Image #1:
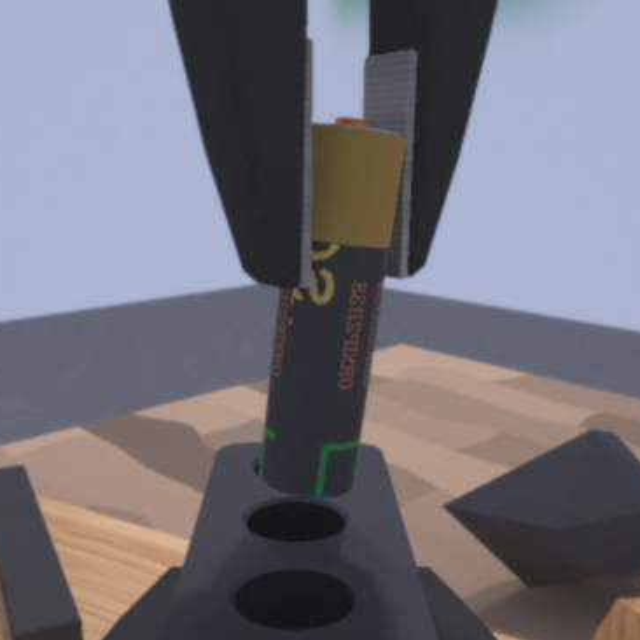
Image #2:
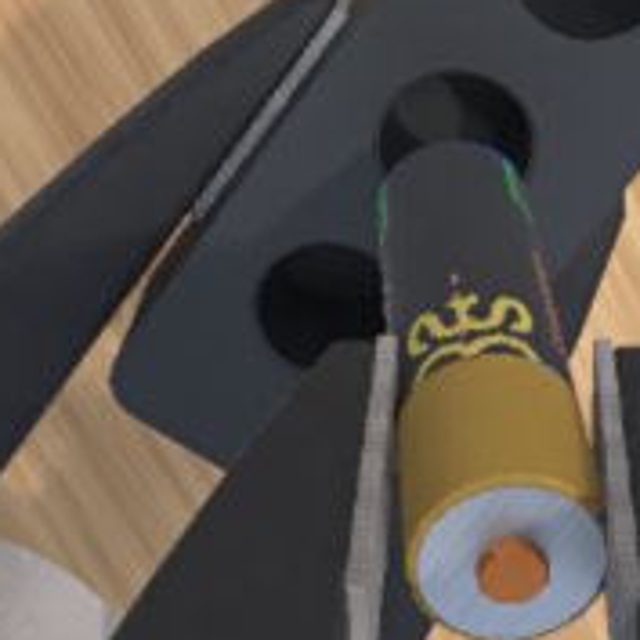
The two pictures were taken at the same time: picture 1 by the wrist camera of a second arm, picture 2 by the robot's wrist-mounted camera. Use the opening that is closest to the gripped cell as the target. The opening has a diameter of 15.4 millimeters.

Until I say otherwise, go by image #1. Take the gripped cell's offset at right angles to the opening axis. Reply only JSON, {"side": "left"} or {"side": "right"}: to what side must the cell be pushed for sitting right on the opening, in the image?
{"side": "left"}
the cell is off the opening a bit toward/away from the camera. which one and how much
toward, 2.5 mm
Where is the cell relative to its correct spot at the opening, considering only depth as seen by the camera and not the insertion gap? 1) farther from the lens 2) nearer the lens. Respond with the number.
2
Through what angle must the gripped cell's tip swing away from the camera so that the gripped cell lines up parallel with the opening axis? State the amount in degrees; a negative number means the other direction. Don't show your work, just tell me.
1
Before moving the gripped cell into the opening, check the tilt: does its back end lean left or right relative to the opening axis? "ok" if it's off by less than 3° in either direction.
Right
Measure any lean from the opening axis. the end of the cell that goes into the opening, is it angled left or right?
left
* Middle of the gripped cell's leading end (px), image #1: (305,480)
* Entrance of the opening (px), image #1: (295,517)
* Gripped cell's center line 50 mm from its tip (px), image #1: (352,130)
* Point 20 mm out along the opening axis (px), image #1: (295,394)
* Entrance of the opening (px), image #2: (455,147)
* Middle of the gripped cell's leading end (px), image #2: (451,205)
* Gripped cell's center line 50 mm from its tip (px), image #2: (511,564)
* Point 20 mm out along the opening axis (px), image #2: (449,239)
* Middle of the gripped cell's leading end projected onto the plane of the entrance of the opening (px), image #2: (453,174)
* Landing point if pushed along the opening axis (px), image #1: (305,524)
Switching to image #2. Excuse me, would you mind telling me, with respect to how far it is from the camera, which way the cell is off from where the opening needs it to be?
Too far from the camera
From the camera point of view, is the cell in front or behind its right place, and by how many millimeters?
Behind, 3.0 mm
